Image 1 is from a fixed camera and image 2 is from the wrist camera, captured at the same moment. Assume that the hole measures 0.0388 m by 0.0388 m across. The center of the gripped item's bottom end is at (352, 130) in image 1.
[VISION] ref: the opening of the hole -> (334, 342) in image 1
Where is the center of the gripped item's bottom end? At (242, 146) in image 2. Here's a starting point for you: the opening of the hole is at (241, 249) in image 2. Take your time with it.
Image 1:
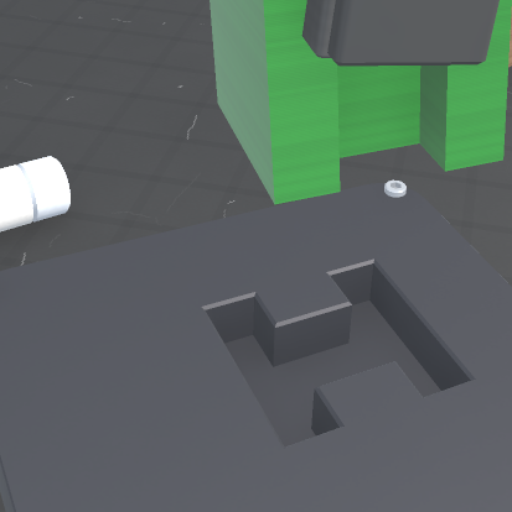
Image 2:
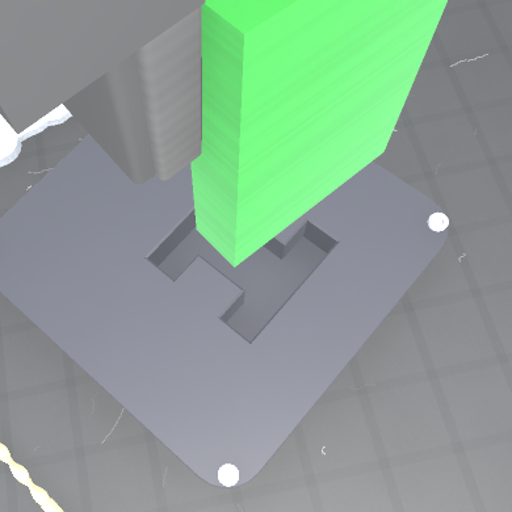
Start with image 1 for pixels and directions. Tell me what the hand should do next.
Swing the gripped item's back end 5.2° right and 3.6° towards the camera, pivoting on its lower end. Turn it 8.2° counterclockwise, as seen from its back end. Then slide it straight in.

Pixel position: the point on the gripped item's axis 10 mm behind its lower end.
(351, 77)

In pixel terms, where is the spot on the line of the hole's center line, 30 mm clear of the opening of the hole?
(345, 216)

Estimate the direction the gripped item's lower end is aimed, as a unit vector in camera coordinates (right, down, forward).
[0.00, 0.91, 0.42]

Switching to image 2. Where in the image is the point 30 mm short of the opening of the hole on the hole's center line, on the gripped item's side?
(242, 194)

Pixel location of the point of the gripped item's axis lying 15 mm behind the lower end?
(246, 84)

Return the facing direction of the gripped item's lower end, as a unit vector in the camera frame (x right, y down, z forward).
[0.04, 0.40, 0.92]

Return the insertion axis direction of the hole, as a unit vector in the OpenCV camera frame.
[0.07, 0.30, 0.95]

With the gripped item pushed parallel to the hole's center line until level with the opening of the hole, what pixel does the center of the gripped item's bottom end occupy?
(241, 249)

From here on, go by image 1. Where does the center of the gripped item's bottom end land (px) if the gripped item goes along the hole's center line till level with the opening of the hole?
(334, 341)

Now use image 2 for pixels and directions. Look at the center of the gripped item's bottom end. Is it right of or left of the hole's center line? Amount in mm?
0.0 mm

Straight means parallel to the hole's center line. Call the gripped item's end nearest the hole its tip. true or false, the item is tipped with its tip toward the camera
true

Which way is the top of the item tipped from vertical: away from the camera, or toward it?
away
